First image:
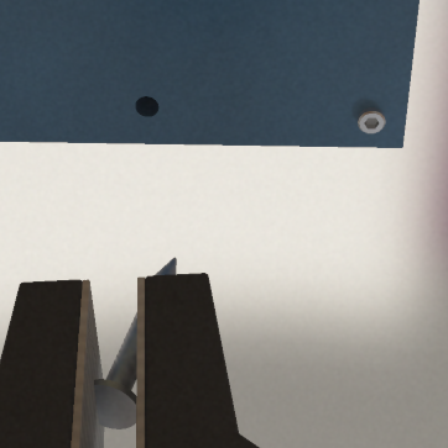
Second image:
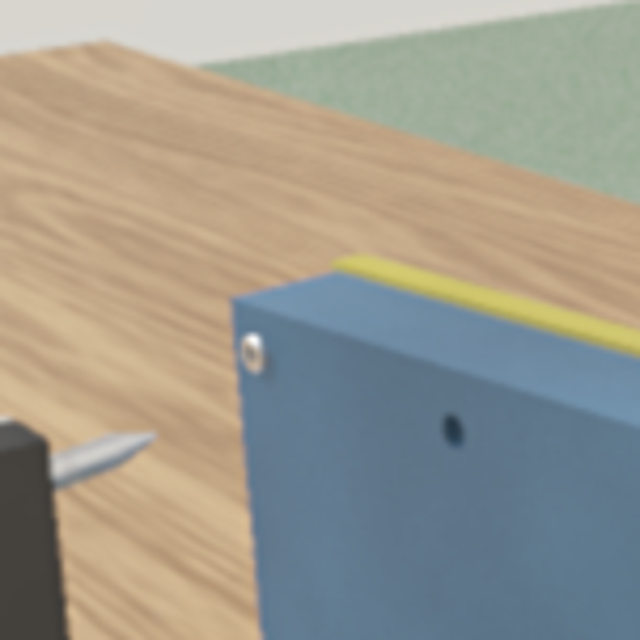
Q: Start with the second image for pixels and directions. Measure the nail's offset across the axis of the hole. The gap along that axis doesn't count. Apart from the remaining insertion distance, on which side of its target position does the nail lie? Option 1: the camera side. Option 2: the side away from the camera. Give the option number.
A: 2
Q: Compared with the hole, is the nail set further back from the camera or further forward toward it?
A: Further back
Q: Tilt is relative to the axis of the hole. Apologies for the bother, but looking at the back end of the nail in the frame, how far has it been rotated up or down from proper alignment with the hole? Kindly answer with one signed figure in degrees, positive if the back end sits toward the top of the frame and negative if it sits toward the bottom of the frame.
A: -4°
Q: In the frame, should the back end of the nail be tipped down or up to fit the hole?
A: up
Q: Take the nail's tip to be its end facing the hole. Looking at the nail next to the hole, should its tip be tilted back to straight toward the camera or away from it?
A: Its tip should be tilted back toward the camera.
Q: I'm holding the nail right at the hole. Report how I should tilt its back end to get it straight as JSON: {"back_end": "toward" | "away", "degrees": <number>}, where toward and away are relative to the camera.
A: {"back_end": "away", "degrees": 10}
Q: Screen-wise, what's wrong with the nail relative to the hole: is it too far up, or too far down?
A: It's too far up on the screen.
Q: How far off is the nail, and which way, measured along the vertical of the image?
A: 9 mm toward the top
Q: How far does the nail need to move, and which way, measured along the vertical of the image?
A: 9 mm toward the bottom
